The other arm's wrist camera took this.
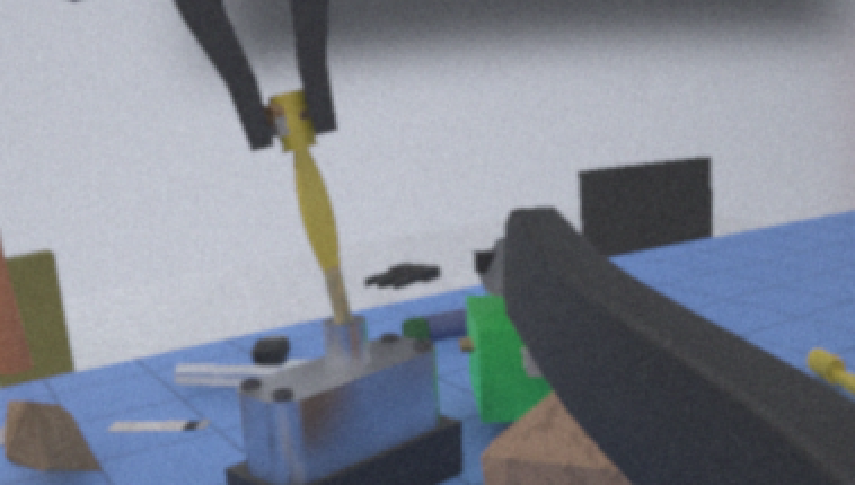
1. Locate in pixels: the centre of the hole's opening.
[343, 320]
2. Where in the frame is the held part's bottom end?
[344, 321]
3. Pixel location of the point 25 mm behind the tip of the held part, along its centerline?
[324, 241]
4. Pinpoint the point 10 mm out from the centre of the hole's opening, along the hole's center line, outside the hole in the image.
[340, 288]
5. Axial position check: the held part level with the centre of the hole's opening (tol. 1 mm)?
Yes
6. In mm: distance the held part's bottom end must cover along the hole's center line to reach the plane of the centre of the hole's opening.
0.7 mm
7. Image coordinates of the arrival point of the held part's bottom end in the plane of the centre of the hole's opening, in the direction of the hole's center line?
[344, 323]
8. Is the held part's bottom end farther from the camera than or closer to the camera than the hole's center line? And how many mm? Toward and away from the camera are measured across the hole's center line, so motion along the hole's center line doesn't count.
Hard to tell from this view: probably between 11.0 mm closer and 1.0 mm farther. I'd look again from closer, or from another side.
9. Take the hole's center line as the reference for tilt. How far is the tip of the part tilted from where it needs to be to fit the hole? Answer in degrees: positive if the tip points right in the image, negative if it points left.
+8°
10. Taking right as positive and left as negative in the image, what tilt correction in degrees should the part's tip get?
-8°
